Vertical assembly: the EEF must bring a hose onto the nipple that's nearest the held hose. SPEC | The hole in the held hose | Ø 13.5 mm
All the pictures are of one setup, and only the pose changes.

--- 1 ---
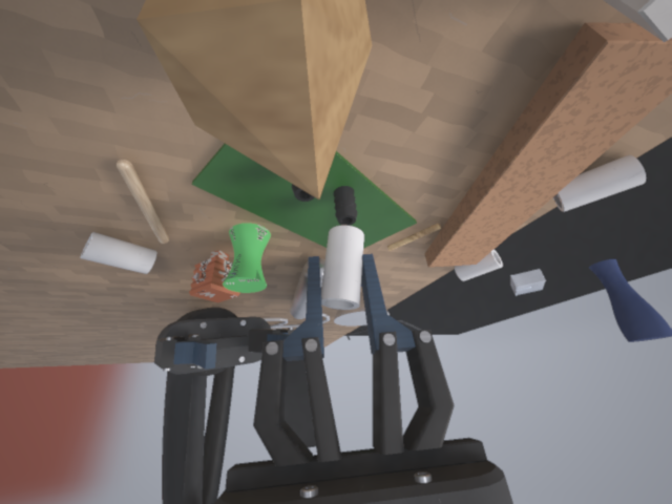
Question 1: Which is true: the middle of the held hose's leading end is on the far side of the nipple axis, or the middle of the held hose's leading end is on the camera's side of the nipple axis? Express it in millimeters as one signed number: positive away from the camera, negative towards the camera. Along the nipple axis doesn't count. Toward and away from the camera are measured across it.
-5.1

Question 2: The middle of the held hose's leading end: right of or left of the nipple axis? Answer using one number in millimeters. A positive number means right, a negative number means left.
-1.4
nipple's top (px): [347, 220]
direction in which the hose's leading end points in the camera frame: [0.10, -0.89, 0.45]

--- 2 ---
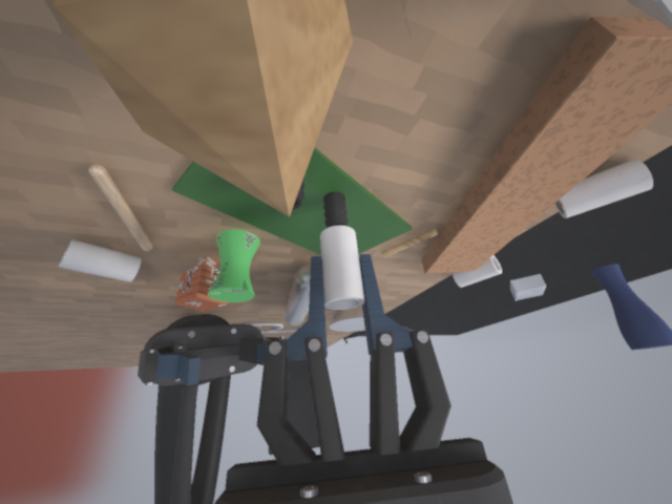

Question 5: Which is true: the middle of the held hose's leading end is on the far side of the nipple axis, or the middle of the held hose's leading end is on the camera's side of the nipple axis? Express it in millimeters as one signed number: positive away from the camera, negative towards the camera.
0.0

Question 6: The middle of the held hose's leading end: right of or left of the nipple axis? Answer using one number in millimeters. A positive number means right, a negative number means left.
0.0
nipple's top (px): [337, 228]
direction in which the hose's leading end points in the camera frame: [-0.08, -0.87, 0.49]
